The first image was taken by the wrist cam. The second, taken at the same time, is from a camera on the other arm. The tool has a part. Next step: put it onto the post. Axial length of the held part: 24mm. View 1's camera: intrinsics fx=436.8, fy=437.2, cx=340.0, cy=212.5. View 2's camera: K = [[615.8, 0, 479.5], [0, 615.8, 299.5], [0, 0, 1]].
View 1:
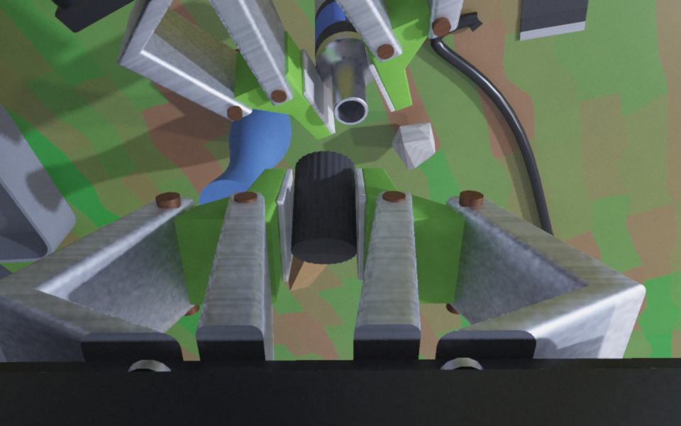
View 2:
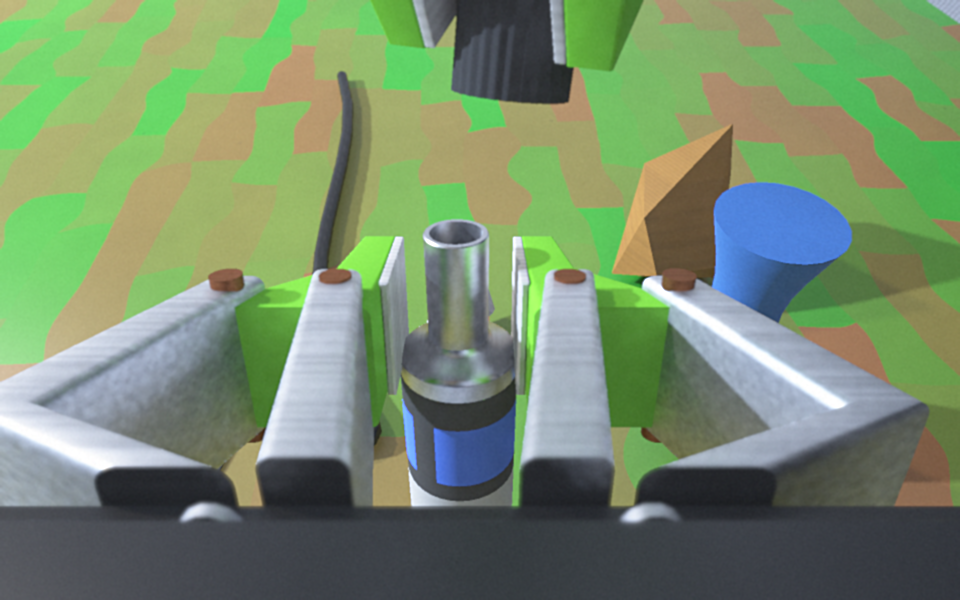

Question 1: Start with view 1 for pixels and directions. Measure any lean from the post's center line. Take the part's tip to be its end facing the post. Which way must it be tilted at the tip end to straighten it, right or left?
left

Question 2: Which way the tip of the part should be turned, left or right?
It should be turned to the left.

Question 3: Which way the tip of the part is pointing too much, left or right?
It points too much to the right.

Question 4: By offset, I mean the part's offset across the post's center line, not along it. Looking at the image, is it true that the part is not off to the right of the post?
Yes

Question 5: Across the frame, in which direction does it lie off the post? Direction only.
left

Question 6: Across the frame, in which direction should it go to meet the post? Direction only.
right

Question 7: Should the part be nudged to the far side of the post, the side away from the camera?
No

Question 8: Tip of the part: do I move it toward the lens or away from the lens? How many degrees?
Away from the lens, 9°

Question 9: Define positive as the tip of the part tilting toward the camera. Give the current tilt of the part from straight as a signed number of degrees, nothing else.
9

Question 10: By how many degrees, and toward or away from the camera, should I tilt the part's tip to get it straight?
9 degrees, away from the camera.
